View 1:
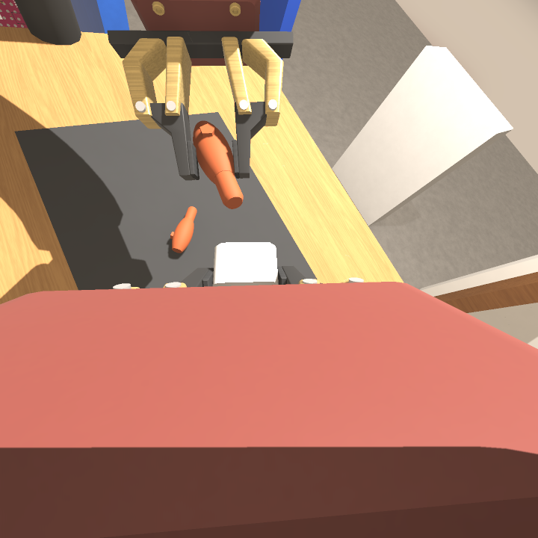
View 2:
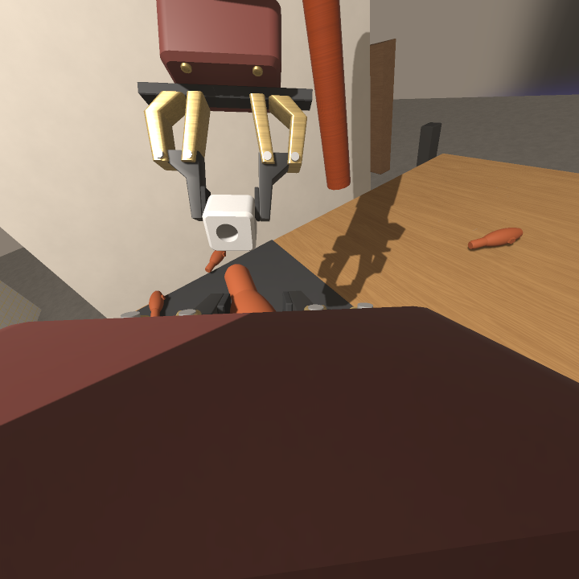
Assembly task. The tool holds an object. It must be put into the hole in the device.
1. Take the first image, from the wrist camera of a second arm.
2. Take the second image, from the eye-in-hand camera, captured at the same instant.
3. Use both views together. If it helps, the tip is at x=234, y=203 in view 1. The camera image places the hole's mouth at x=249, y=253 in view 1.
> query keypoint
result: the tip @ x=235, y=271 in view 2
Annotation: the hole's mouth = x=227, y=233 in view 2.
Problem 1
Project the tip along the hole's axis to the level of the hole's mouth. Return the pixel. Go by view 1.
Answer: x=233, y=253
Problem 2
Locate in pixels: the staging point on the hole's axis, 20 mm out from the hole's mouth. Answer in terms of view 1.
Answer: x=249, y=219
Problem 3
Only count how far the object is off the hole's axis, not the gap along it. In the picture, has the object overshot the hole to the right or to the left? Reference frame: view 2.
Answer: It has overshot to the right.
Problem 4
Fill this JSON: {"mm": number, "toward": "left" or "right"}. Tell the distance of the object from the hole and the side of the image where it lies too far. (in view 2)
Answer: {"mm": 7.3, "toward": "right"}
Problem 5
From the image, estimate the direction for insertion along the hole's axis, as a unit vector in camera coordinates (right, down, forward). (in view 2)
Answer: [-0.05, -0.74, 0.67]
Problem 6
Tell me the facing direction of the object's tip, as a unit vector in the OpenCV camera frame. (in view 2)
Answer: [-0.37, -0.70, 0.61]
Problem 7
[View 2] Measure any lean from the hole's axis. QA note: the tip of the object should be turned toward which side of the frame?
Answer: Right
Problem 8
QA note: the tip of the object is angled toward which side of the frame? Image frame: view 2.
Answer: Left
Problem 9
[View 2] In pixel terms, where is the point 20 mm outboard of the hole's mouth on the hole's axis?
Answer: x=222, y=257
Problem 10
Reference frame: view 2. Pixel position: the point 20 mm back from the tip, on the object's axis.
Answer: x=247, y=302
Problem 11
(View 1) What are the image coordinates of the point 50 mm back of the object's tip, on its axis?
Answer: x=209, y=142
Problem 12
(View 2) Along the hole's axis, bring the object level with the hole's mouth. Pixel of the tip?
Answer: x=241, y=232
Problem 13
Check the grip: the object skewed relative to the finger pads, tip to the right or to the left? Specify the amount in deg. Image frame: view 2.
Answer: Left, 16.7 degrees
